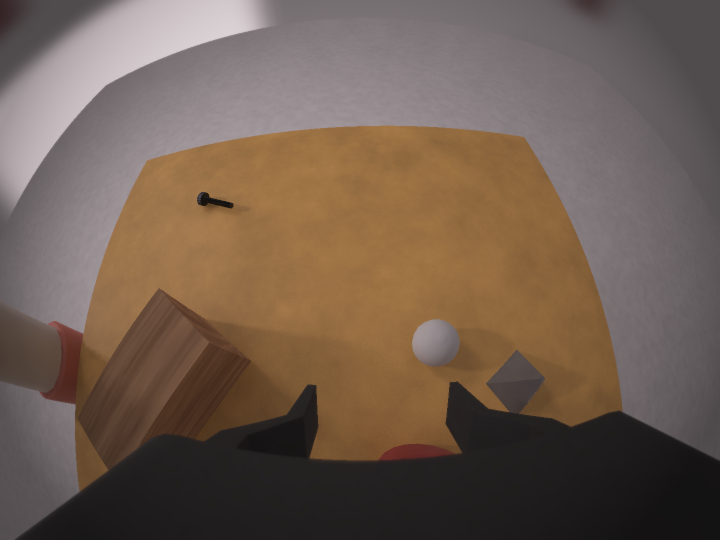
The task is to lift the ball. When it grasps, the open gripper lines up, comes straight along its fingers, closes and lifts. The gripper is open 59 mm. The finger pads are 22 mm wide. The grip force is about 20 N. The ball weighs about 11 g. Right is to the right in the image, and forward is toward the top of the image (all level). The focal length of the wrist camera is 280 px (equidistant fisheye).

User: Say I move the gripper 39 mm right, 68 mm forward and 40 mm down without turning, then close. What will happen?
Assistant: The fingers miss it, and close on air.
